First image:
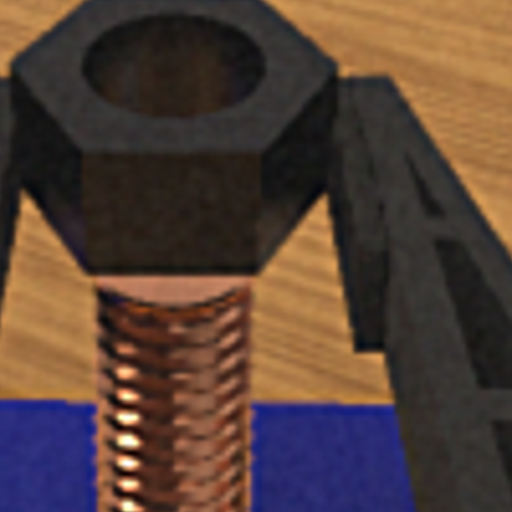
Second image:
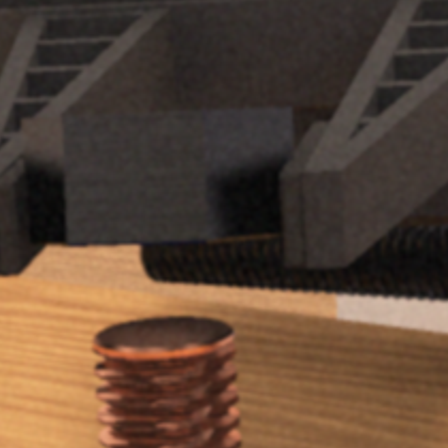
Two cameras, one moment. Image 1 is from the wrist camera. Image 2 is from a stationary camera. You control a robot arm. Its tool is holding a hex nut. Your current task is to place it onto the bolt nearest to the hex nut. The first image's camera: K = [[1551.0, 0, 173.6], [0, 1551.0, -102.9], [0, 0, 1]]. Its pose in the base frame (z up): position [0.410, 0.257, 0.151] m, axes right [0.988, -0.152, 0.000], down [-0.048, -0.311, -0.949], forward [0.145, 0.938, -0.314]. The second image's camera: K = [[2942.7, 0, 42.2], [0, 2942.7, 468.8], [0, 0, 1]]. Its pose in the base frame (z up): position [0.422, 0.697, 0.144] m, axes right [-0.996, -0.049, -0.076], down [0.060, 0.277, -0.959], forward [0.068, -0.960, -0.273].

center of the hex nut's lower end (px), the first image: (173, 184)
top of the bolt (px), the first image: (173, 262)
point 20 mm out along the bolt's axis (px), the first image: (173, 72)
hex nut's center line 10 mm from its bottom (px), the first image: (173, 96)
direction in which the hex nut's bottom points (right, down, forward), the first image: [0.00, 0.88, 0.47]
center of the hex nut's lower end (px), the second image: (160, 239)
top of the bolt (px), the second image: (162, 331)
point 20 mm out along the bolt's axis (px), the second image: (150, 148)
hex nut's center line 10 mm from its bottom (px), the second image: (156, 146)
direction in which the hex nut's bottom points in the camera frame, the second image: [0.04, 0.99, 0.11]
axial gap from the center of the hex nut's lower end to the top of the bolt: 10 mm
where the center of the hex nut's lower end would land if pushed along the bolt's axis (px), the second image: (166, 326)
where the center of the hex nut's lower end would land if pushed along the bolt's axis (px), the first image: (173, 274)
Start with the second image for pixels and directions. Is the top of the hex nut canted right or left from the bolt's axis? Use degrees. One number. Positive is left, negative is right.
-2
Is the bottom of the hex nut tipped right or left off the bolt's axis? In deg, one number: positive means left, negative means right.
2
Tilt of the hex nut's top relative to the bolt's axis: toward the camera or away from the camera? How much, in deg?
away, 9 degrees
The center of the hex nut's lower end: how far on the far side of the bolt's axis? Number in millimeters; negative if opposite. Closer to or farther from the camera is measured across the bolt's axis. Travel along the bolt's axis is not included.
2
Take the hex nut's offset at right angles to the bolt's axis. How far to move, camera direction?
2 mm toward the camera.
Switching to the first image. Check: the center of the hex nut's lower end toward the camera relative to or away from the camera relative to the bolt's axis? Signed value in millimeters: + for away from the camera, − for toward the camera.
-2
